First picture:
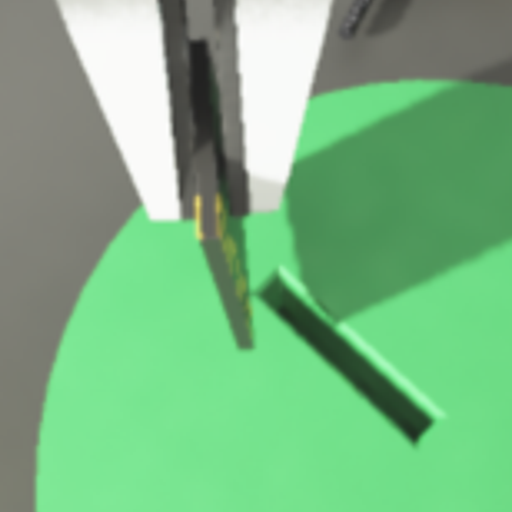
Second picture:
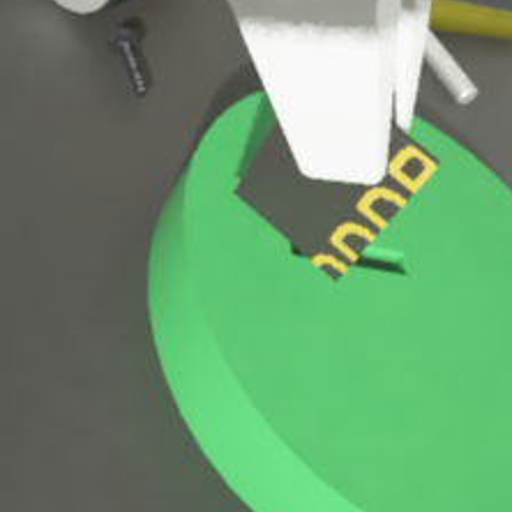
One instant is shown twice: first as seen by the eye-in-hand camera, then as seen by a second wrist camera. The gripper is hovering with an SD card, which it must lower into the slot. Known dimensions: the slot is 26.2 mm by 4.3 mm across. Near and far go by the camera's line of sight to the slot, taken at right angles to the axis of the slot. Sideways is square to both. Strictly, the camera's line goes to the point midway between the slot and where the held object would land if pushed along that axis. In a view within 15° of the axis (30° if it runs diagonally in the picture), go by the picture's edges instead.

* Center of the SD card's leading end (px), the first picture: (239, 260)
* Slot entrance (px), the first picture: (344, 351)
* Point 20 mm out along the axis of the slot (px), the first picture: (349, 295)
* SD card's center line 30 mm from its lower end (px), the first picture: (206, 141)
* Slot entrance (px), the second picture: (351, 254)
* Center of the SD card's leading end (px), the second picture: (286, 234)
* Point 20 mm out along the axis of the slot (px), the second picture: (409, 191)
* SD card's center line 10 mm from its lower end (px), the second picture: (310, 200)
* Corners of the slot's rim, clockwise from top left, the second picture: (291, 233), (403, 255), (408, 273), (293, 252)
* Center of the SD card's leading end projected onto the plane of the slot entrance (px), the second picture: (276, 246)
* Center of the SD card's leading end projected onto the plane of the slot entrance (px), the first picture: (241, 271)

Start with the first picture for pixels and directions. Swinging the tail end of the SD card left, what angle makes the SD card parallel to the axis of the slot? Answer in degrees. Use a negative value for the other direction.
-2.7

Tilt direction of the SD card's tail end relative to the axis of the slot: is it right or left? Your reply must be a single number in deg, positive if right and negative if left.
-2.7

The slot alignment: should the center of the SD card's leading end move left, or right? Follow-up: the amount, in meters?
Right, 0.0125 m

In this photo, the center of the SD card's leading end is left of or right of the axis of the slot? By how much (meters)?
Left, 0.0125 m

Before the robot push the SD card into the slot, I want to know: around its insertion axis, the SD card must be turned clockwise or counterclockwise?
Counterclockwise

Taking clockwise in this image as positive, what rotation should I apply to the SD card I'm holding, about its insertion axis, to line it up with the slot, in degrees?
-40.6°

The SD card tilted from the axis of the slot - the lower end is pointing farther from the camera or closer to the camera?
Closer

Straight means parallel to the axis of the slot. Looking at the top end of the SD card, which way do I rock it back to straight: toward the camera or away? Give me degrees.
Toward the camera, 1.6°

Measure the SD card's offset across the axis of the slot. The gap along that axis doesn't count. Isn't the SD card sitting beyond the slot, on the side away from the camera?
Yes
